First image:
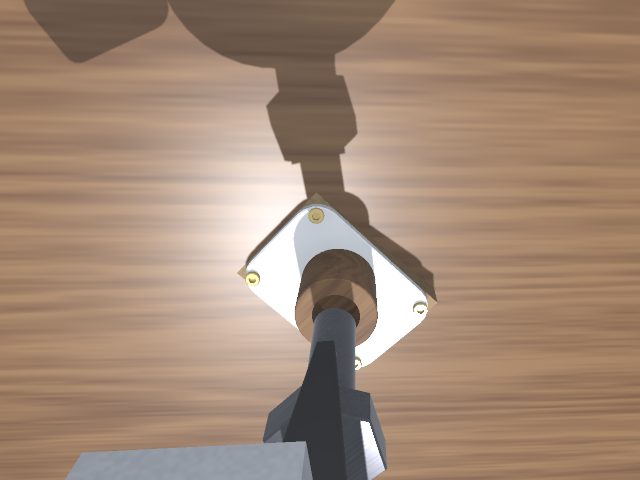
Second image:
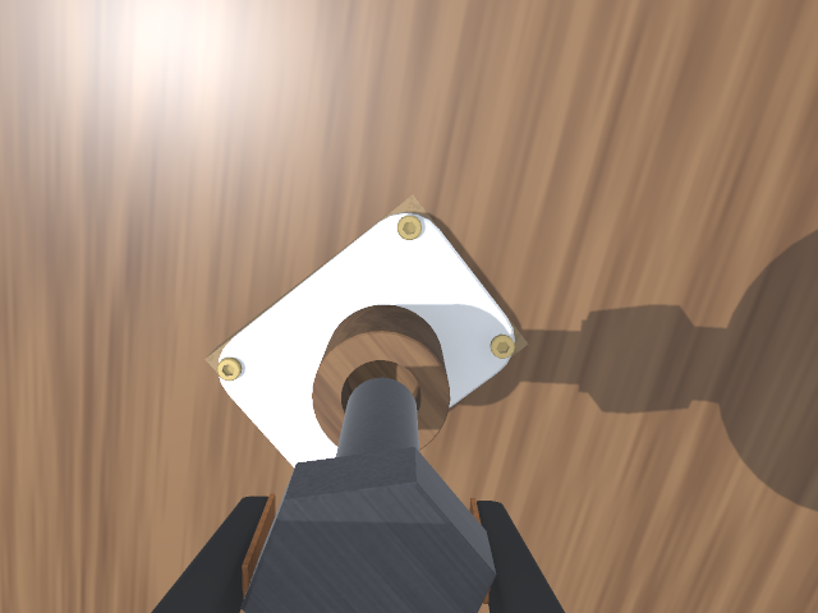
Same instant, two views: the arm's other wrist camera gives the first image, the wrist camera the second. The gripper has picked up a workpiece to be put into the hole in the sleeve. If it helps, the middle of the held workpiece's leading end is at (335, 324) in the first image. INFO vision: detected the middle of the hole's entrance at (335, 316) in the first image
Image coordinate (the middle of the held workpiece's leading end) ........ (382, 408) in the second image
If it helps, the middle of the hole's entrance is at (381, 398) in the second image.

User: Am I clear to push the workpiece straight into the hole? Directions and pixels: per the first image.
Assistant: Yes. It's lined up and straight, so guide it straight in.
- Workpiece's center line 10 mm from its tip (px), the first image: (333, 340)
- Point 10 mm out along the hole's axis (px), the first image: (334, 331)
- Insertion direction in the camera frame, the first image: [0.07, -0.38, 0.92]
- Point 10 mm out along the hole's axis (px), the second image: (379, 415)
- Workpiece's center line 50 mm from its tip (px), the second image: (371, 544)
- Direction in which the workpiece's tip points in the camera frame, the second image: [-0.01, -0.22, 0.98]
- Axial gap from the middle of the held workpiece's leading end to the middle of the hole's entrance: 6 mm
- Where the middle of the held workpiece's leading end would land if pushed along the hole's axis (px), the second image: (382, 398)
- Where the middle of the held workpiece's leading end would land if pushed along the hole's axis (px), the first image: (335, 315)

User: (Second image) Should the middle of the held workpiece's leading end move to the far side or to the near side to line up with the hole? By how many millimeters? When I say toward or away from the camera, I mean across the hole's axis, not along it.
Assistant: 0 mm
